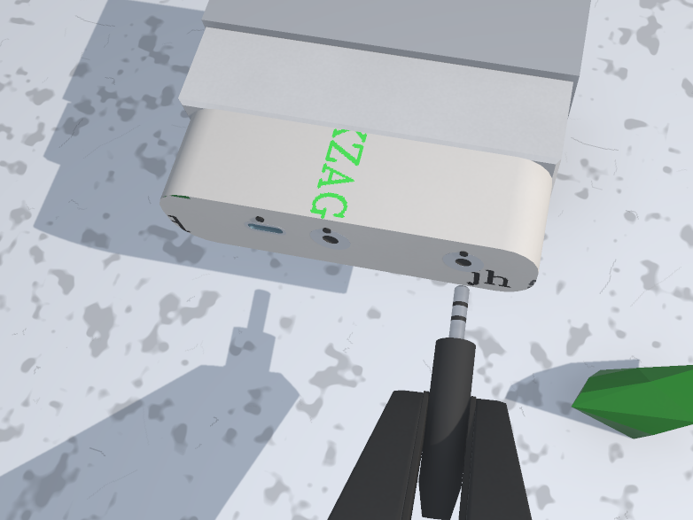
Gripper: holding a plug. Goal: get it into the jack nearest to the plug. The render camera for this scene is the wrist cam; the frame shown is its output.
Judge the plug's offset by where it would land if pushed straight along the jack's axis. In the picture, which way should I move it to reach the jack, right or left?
left
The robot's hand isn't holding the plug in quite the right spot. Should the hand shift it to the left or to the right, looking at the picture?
It should shift it to the left.
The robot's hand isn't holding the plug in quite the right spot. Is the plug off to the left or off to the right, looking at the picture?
It's off to the right.
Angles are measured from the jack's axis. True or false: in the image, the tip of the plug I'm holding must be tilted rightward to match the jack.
True
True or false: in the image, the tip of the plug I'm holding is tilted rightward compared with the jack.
False
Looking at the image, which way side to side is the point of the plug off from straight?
Left
